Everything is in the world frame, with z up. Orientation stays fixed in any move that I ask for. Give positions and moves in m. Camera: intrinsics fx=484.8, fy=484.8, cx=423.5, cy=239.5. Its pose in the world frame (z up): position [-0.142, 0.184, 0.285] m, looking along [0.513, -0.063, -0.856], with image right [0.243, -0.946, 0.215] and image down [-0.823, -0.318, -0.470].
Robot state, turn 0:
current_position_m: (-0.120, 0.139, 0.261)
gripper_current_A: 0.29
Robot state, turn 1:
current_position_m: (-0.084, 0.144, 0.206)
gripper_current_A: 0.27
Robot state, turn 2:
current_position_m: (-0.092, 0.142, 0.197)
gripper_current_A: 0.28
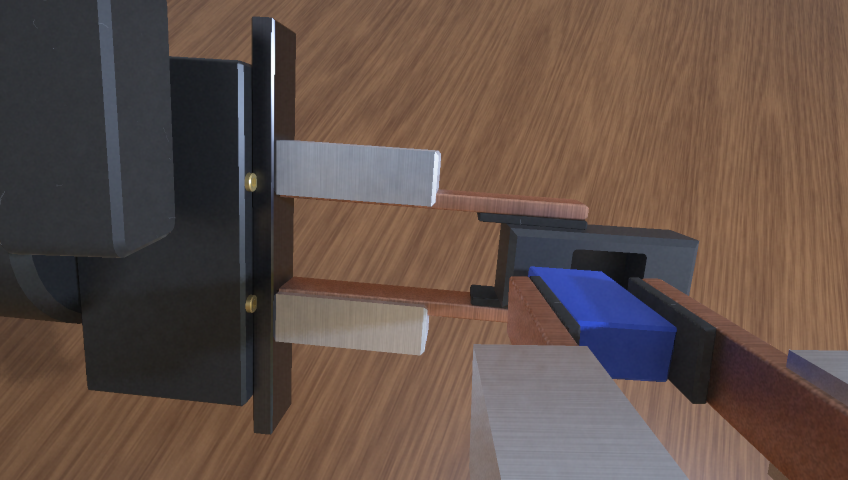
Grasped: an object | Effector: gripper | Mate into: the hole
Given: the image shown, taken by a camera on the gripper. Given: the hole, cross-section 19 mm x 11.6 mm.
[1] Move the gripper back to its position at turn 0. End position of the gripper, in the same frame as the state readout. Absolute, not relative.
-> (-0.120, 0.139, 0.261)
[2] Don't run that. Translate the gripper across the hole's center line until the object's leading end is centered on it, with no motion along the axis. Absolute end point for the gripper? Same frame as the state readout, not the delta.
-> (-0.088, 0.129, 0.201)
